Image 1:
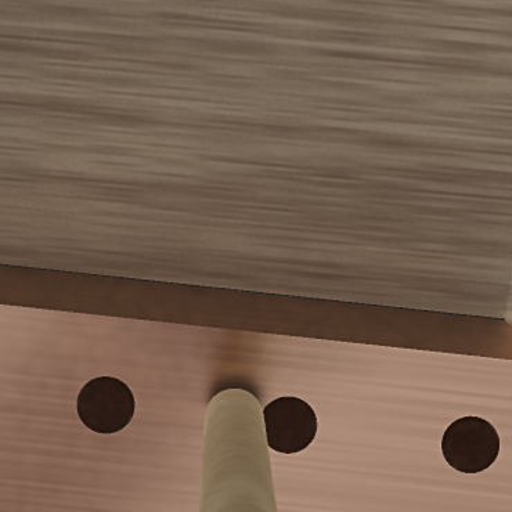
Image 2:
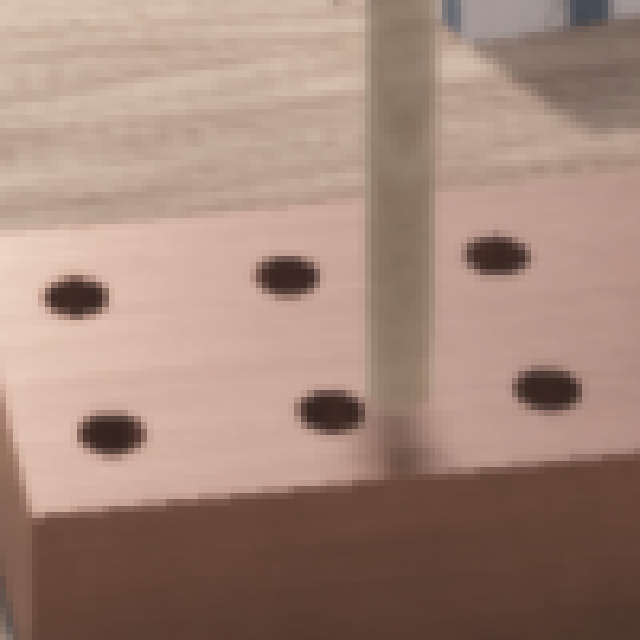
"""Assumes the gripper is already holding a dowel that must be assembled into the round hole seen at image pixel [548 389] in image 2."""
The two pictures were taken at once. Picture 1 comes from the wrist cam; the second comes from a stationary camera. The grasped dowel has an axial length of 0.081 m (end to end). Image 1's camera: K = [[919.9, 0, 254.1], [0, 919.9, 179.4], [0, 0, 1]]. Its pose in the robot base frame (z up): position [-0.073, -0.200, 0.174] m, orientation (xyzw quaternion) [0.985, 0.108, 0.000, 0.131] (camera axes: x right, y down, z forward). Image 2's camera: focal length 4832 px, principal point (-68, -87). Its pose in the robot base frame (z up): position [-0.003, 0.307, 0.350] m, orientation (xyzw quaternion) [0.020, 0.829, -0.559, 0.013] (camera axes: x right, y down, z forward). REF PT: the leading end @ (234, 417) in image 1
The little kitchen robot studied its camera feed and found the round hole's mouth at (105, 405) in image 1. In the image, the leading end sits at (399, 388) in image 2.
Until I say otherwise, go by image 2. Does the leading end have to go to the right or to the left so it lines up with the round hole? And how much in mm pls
20.1 mm right
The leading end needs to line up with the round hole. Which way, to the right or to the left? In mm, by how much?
20.1 mm right
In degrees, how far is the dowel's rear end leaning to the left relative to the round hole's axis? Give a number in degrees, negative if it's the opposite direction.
2
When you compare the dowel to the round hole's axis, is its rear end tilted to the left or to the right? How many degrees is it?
2° left
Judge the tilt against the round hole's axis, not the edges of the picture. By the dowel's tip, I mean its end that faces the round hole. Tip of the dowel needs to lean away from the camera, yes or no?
No
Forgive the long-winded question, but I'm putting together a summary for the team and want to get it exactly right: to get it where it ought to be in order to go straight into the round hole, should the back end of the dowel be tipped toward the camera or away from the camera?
Away
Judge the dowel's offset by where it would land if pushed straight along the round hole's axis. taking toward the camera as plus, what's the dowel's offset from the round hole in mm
+7.1 mm
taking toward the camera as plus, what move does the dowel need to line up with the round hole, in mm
-7.1 mm
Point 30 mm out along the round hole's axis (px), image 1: (67, 473)
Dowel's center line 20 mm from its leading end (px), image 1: (235, 460)
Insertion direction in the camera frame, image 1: [0.01, -0.06, 1.00]
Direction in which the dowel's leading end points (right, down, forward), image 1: [-0.03, -0.04, 1.00]
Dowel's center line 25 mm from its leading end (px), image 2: (400, 245)
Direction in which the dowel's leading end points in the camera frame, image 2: [0.05, 0.82, 0.57]
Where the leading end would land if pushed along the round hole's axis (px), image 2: (398, 412)
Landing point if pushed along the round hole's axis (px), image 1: (234, 409)
